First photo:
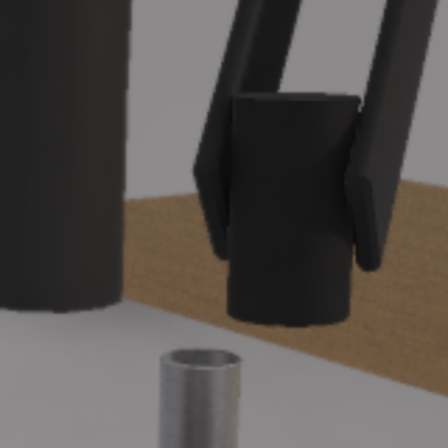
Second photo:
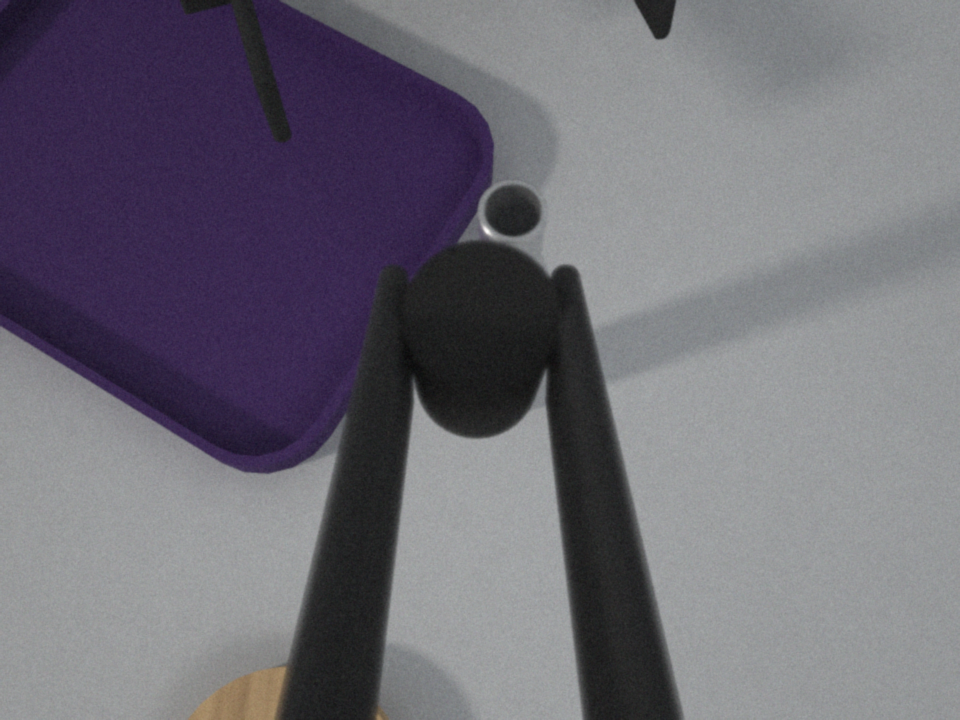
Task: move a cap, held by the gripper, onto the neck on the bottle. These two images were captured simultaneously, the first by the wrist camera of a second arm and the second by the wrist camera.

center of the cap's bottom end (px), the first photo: (287, 315)
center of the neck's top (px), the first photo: (200, 357)
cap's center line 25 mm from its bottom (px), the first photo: (295, 124)
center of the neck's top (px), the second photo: (513, 210)
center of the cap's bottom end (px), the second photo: (476, 378)
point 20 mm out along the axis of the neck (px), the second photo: (518, 137)
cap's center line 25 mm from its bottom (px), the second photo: (481, 324)
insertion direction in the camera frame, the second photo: [0.00, 0.28, 0.96]
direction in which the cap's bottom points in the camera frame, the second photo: [-0.02, 0.25, 0.97]
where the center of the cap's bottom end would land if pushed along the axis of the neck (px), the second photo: (476, 379)
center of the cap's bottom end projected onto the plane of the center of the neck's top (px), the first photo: (287, 318)

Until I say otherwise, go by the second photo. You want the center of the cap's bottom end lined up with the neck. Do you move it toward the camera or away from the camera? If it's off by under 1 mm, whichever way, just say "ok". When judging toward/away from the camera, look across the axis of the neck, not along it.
away

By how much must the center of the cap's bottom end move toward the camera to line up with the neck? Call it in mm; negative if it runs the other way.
-25.2

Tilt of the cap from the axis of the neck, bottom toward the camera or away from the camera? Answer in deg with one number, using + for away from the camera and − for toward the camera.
2

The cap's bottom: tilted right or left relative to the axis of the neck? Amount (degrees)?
left, 1°
